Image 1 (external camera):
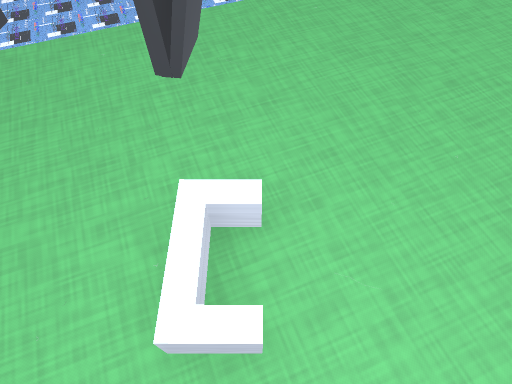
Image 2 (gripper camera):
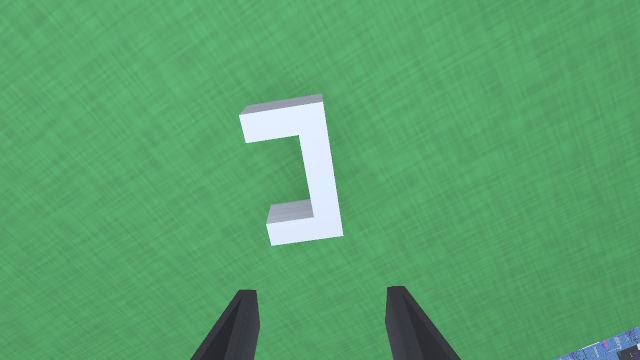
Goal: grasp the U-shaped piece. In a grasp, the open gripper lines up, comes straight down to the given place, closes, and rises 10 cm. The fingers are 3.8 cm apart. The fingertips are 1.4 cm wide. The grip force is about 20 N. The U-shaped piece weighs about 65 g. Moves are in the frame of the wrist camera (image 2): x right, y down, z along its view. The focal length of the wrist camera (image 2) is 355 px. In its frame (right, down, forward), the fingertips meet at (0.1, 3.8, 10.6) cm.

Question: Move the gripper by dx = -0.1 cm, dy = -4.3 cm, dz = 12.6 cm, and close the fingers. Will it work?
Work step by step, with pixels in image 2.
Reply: Open fingertips: (289, 171) and (347, 170)
Their height above the table: 1.4 cm
Way in: clear.
The fingers overlap it by 1.3 cm from their tips.
Width at the pads: 1.8 cm
Once gripped, the pads press on it head-on.
Weight: about 65 g
Center of mass: (304, 170), 1.0 cm horizontally from the middle of where it's gripped
The pads can hold that.
Answer: Yes

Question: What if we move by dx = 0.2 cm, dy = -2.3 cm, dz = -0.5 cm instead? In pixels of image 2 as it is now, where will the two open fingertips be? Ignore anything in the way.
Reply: (261, 233) and (395, 230)

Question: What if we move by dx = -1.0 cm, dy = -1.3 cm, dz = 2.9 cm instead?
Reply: (244, 245) and (344, 243)
